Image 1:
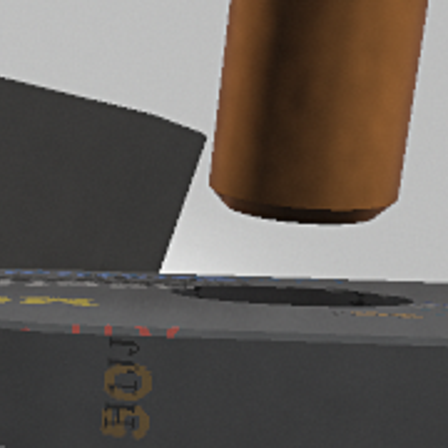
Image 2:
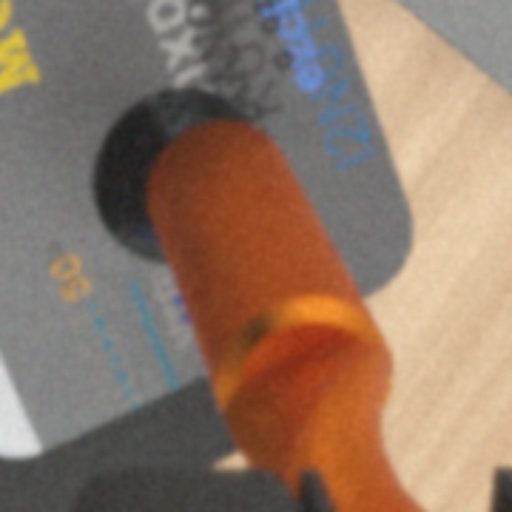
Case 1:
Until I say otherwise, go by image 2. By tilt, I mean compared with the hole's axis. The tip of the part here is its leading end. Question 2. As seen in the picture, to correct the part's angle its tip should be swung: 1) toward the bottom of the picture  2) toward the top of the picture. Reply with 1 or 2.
1

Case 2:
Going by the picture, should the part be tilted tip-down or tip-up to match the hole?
tip-down

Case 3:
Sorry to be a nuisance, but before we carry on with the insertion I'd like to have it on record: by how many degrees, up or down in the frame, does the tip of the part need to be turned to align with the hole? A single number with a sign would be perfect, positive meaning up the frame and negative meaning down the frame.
-5.0°

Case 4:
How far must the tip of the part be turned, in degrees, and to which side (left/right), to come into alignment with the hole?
7.7 degrees, left

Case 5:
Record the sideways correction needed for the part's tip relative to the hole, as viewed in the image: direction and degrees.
Left, 7.7°

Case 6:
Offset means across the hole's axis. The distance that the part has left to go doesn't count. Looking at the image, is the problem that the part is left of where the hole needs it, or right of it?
It's right of it.
